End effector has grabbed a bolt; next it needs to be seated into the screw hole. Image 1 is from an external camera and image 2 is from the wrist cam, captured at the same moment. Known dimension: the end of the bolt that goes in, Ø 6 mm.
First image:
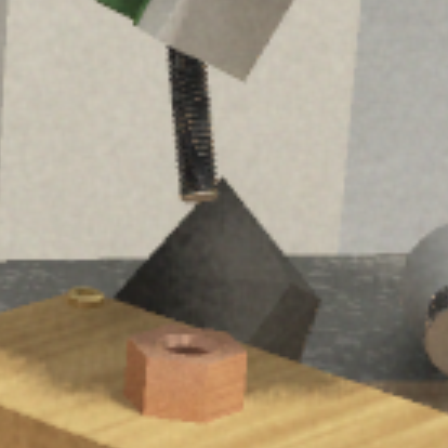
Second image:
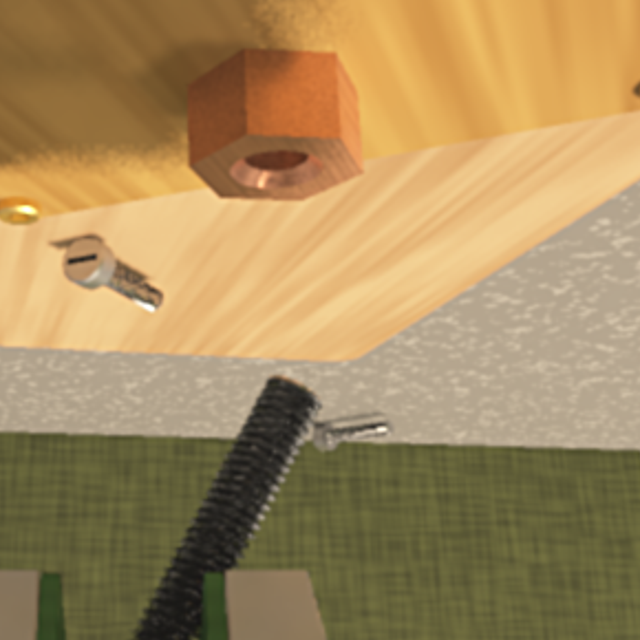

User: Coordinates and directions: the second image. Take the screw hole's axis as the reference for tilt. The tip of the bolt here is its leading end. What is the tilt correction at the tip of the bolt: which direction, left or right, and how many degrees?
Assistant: Left, 29°
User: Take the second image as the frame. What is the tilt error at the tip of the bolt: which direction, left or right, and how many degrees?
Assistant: Right, 29°
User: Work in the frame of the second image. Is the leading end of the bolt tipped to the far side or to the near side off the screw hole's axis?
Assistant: far side
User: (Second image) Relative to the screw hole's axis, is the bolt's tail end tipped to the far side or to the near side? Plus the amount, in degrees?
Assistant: 9° to the near side
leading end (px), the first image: (199, 198)
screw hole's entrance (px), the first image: (187, 344)
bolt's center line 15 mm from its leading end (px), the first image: (190, 98)
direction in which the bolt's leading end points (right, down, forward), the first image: [0.09, 0.99, -0.12]
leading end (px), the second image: (295, 391)
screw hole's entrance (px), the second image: (276, 170)
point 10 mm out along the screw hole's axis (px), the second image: (280, 262)
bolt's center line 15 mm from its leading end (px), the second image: (222, 529)
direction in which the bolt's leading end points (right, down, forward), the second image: [0.50, -0.81, 0.32]
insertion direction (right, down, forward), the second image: [0.00, -0.95, 0.31]
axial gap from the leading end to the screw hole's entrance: 23 mm
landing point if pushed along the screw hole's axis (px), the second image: (285, 171)
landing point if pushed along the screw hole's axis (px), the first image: (188, 346)
